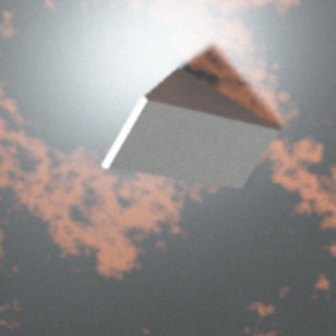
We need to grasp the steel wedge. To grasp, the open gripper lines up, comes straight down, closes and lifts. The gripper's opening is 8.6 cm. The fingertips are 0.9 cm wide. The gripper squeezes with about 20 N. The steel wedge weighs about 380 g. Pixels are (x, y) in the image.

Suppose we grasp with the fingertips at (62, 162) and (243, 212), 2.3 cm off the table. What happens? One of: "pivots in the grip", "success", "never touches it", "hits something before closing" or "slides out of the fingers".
never touches it
